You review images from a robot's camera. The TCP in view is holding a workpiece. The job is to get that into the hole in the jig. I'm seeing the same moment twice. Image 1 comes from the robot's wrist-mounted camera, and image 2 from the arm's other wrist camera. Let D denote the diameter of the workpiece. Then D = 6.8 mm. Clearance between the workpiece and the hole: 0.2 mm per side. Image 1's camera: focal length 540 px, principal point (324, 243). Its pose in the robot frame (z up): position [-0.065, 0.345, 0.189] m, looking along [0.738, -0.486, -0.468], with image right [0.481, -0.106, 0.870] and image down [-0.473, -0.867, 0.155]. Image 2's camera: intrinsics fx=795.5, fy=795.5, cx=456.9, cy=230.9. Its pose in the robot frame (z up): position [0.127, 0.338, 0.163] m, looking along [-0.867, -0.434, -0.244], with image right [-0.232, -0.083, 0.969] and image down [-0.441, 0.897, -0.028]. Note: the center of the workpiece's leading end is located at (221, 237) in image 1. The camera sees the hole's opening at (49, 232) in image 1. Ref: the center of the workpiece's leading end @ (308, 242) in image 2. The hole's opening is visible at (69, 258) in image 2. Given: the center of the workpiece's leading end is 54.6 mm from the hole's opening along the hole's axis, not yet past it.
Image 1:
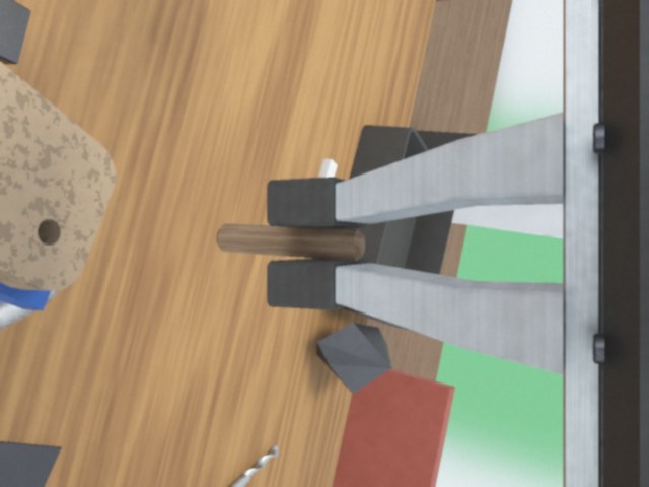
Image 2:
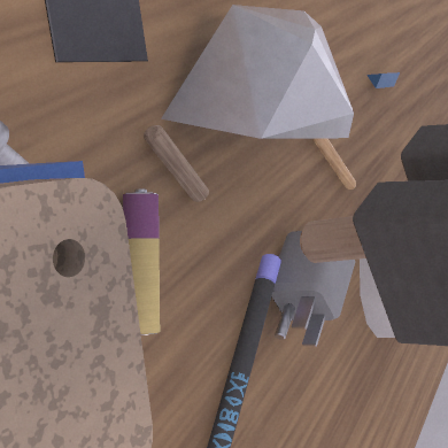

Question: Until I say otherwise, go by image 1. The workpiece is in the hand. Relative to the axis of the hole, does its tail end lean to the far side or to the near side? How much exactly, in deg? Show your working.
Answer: If it were straight, the workpiece would be seen about 55° from end-on
It's seen about 59° from end-on
Its tail end leans 59 - 55 = 4° to the far side, so its tip points to the near side
Answer: far side, 4°

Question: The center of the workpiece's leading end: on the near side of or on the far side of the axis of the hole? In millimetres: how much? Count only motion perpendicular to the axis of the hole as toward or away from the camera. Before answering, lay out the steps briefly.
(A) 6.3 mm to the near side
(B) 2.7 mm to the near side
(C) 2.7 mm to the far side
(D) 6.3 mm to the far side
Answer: Image 1: tip at (221, 237), hole at (49, 232)
Image 2: tip at (308, 242), hole at (69, 258)
Let g be the gap along the axis, d the offset away from image 1's camera, and s the offset downward in image 1
s ≈ 1.8 mm
In image 1 it looks 36.5 mm out along the axis: 0.63 g + 0.78 d - 0.01 s = 36.5
In image 2 it looks 34.8 mm out along the axis: 0.64 g - 0.48 d + 0.6 s = 34.8
Solving: g = 54.7 mm, d = 2.7 mm
Answer: C

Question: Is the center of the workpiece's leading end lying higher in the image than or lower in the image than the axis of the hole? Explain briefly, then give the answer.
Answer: Tip at (221, 237), hole at (49, 232)
Gap along the axis ≈ 54.6 mm
Pushed straight in, it lands at (58, 238)
Its miss has a component of 6.4 px toward the bottom of the picture
Scale that way ≈ 3.61 px/mm
Offset = 6.4 / 3.61 = 1.8 mm
Answer: lower

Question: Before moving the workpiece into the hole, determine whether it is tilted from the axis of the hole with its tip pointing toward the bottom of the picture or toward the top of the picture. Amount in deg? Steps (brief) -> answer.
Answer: Tip at (221, 237)
30 mm back along its center line: (340, 244)
If it were straight, that would be at (337, 236)
The difference has a component of 7.6 px toward the bottom of the picture
At about 4.59 px/mm, that's 7.6 / 4.59 = 1.7 mm
Its tail end leans asin(1.7 / 30) = 3° that way, so its tip points toward the top of the picture
Answer: up, 3°
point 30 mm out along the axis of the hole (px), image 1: (133, 231)
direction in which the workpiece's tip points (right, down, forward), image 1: [-0.94, -0.05, 0.34]
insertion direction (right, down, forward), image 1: [-0.91, 0.00, 0.41]
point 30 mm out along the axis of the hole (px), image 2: (191, 260)
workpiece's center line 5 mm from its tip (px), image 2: (334, 239)
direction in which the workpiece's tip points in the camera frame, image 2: [-0.91, 0.09, 0.40]
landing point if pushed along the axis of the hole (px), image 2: (68, 240)
